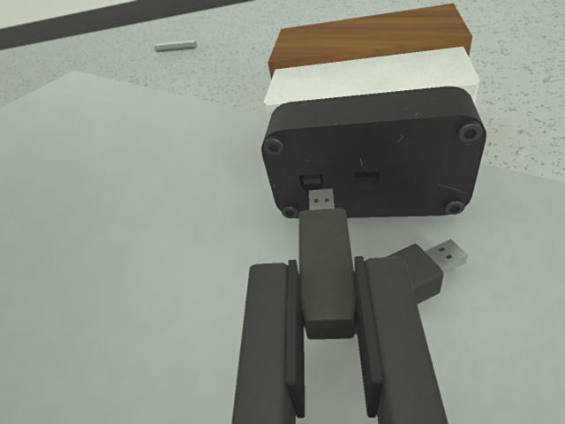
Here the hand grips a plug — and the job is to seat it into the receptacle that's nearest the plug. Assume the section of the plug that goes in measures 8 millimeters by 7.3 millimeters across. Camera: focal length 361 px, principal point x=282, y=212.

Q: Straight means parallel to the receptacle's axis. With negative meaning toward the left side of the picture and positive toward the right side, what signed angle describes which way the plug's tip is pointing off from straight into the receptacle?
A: -7°
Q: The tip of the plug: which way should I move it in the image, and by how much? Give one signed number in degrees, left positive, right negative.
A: -7°
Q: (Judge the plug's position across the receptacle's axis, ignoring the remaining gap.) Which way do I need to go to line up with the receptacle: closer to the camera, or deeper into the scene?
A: Deeper into the scene.
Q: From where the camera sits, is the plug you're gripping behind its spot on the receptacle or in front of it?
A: In front
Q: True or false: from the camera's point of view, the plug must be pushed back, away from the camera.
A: True
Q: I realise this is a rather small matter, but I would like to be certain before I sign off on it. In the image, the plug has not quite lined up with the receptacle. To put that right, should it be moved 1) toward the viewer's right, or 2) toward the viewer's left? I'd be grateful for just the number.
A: 2
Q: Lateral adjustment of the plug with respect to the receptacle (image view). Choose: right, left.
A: Left
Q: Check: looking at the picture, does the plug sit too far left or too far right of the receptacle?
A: Too far right
